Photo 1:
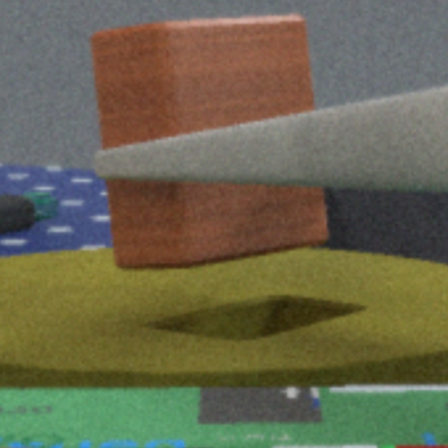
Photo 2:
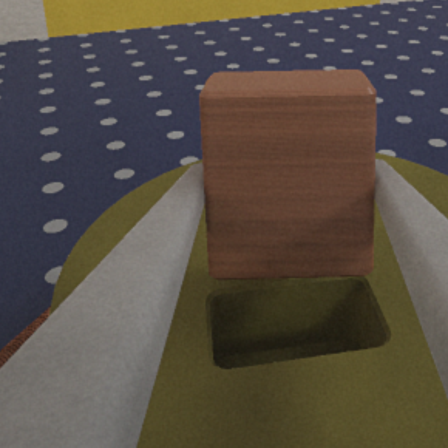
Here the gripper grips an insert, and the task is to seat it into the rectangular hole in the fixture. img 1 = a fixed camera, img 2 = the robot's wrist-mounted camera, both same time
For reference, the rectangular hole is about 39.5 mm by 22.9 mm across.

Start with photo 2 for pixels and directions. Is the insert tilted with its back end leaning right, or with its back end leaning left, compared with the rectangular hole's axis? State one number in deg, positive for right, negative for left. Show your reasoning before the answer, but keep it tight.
Leading end at (290, 256)
30 mm back along its center line: (288, 139)
If it were straight, that would be at (291, 147)
The difference has a component of 2.8 px left
At about 4.35 px/mm, that's 2.8 / 4.35 = 0.6 mm
Its back end leans asin(0.6 / 30) = 1° that way, so its leading end points right
Answer: -1

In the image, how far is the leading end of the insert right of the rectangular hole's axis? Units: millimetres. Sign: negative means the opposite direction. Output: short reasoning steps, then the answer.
Leading end at (290, 256), rectangular hole at (295, 315)
Gap along the axis ≈ 10.3 mm
Pushed straight in, it lands at (290, 290)
Its miss has a component of 5.0 px left
Scale that way ≈ 4.09 px/mm
Offset = 5.0 / 4.09 = 1.2 mm
Answer: -1.2

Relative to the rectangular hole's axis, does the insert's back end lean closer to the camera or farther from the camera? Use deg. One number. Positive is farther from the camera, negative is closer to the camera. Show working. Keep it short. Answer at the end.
If it were straight, the insert would be seen about 52° from end-on
It's seen about 60° from end-on
Its back end leans 60 - 52 = 8° farther from the camera, so its leading end points closer to the camera
Answer: 8

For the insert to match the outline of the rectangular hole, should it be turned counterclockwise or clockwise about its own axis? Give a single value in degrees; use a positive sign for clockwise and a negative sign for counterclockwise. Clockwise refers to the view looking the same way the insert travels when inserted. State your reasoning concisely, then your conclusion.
Across its leading end, its midline runs from (217, 258) to (363, 254)
Matched to the rectangular hole, that would run from (217, 264) to (360, 248)
So it's rolled about 9° clockwise
Answer: -9

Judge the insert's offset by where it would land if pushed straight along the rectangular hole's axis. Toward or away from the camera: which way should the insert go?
Toward the camera
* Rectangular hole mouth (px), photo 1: (259, 316)
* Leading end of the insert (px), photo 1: (224, 257)
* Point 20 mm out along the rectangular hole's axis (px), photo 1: (259, 210)
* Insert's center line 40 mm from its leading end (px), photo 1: (201, 46)
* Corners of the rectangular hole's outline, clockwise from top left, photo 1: (143, 325), (274, 294), (369, 307), (242, 341)
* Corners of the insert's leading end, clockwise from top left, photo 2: (221, 238), (357, 235), (369, 276), (213, 280)
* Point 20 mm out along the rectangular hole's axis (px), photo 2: (295, 245)
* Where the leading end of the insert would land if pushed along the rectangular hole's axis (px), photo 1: (224, 310)

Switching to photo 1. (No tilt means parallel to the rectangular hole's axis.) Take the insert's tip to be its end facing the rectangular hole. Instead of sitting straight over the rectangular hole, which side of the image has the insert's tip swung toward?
Right

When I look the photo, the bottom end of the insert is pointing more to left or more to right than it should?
right
